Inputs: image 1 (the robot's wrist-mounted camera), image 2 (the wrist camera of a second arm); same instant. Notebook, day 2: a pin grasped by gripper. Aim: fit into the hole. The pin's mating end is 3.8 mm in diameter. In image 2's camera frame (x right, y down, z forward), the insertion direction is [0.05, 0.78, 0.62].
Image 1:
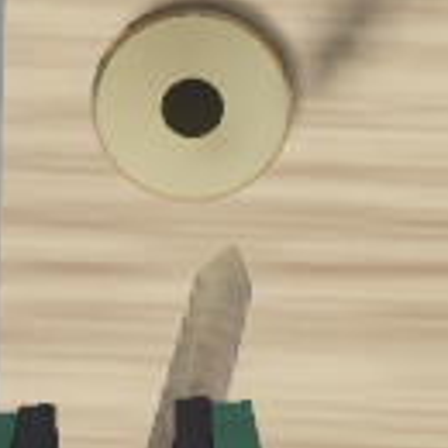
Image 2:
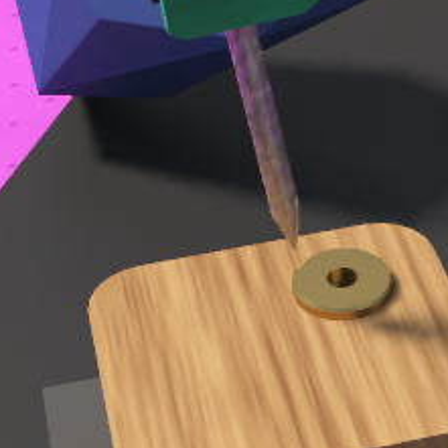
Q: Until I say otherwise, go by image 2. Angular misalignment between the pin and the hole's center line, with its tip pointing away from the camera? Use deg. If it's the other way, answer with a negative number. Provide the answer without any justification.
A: -6
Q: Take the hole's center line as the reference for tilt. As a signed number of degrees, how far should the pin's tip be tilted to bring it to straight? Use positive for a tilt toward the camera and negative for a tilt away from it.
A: -6°
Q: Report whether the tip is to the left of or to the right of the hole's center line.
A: left
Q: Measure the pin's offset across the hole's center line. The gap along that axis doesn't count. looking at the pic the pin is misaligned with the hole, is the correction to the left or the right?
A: to the right
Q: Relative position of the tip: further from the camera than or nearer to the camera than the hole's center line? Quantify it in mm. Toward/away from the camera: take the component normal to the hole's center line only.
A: 4.1 mm nearer
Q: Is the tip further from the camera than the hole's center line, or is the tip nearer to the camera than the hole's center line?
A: nearer
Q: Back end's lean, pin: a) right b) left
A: b
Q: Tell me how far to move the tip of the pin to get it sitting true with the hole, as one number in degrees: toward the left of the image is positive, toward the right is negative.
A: 8°
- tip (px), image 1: (233, 247)
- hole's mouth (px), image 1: (192, 108)
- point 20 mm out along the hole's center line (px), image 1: (193, 208)
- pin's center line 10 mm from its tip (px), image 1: (214, 321)
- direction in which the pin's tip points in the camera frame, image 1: [0.10, -0.40, 0.91]
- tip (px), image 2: (294, 247)
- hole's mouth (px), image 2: (342, 277)
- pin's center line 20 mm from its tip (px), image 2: (261, 113)
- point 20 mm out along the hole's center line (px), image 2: (335, 156)
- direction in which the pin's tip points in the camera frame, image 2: [0.20, 0.83, 0.53]
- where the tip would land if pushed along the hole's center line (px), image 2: (299, 300)
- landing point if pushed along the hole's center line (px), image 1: (230, 201)
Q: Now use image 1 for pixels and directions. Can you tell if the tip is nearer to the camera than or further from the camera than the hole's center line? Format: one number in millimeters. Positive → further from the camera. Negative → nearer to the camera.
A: 6.9
